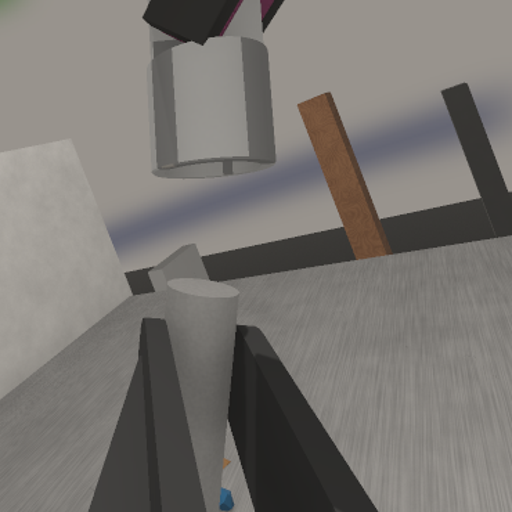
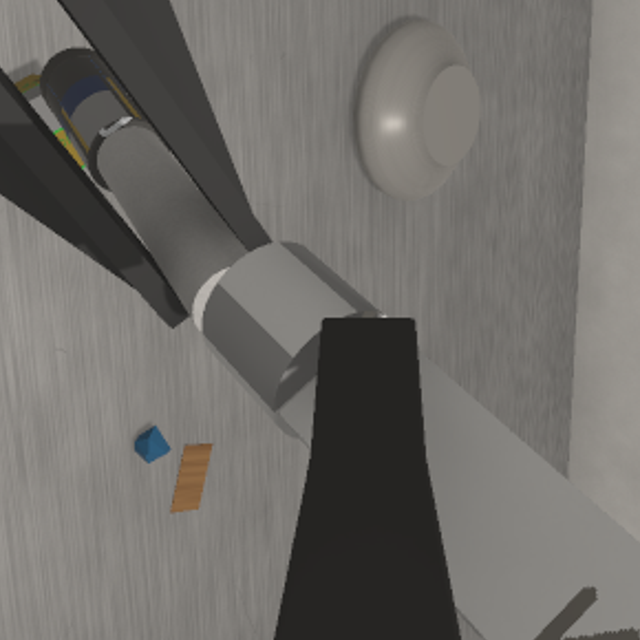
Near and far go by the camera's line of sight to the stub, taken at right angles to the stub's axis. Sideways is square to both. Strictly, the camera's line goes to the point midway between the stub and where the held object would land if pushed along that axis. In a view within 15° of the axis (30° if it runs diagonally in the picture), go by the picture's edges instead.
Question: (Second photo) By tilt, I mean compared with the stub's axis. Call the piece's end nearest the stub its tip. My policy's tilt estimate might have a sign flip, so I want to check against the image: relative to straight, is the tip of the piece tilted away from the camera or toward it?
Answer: The tip is tilted toward the camera.
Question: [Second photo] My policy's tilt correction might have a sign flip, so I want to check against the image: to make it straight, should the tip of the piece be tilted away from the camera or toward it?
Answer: The tip should be tilted away from the camera.
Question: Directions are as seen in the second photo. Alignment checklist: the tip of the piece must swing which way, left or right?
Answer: right
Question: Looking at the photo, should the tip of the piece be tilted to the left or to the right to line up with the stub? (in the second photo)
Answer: To the right.
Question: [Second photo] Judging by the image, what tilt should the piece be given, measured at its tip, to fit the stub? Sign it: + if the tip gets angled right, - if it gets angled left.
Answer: 7°
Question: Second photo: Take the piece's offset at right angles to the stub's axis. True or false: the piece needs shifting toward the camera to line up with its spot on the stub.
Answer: False
